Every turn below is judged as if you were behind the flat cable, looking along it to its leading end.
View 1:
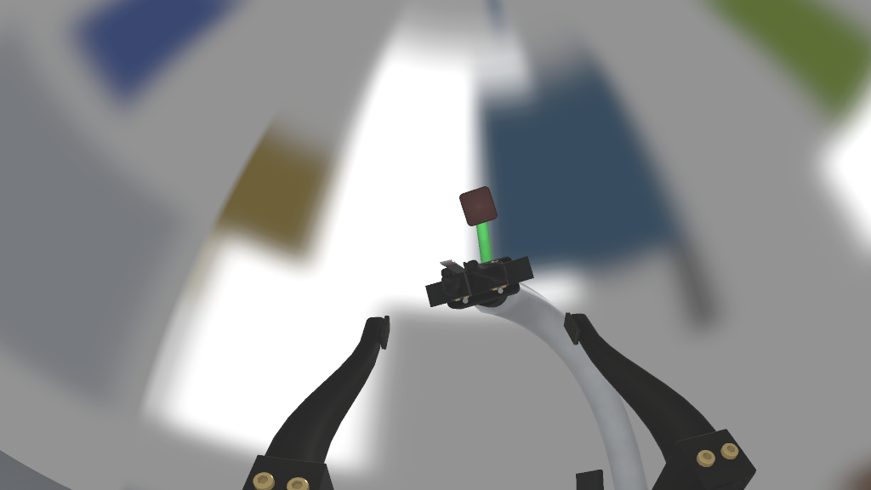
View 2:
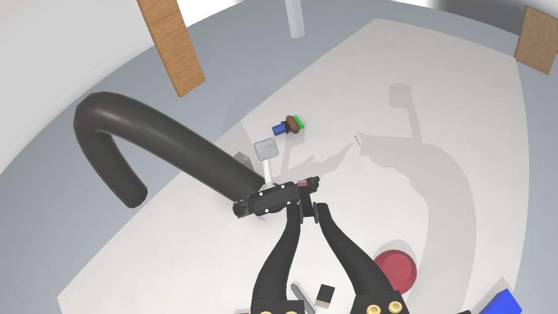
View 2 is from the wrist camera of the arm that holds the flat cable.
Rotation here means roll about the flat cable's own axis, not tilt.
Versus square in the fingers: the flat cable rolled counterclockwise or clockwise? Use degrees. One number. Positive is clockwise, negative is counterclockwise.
-4

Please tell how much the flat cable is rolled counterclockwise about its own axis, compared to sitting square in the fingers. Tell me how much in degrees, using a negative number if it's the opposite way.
4
